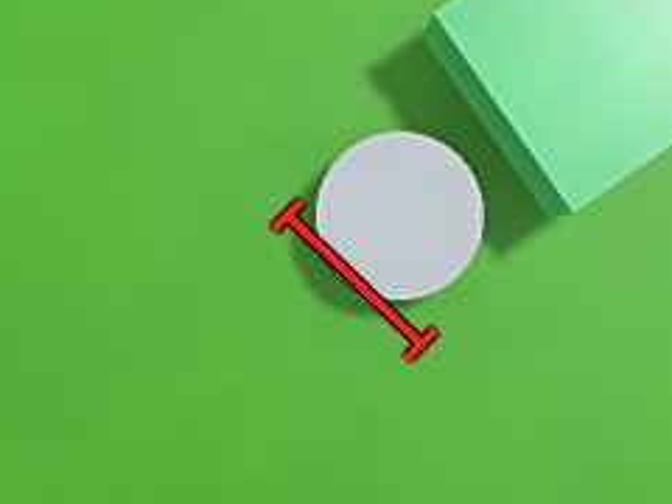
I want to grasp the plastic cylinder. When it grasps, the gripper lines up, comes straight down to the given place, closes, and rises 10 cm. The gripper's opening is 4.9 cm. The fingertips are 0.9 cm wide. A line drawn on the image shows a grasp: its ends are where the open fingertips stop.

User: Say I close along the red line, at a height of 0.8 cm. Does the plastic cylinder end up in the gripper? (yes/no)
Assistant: no
